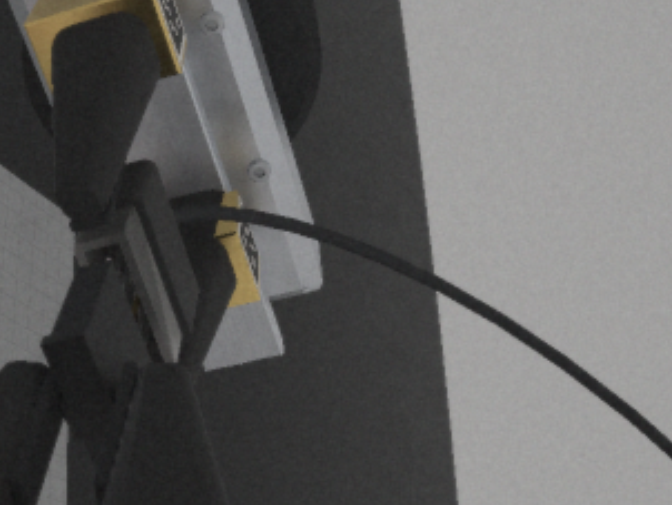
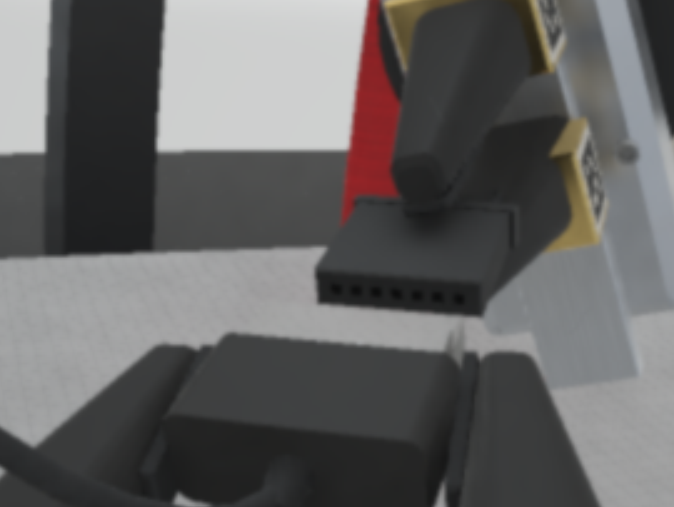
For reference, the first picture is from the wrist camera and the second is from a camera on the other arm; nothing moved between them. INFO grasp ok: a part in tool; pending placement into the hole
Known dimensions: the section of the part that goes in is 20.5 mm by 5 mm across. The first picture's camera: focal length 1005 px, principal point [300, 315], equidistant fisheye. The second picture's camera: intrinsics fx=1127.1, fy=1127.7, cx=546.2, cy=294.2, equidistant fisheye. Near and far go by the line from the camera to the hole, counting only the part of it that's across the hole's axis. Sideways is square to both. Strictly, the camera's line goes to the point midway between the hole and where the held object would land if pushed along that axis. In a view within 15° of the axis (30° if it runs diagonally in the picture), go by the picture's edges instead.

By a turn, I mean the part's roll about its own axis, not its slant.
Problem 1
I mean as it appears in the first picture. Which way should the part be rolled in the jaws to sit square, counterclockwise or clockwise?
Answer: Clockwise
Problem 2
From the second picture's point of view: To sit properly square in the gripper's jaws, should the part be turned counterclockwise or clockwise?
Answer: Counterclockwise
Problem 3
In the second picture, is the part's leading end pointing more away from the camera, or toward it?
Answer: Toward
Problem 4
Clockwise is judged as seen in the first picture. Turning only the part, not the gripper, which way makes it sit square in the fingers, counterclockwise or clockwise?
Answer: Clockwise
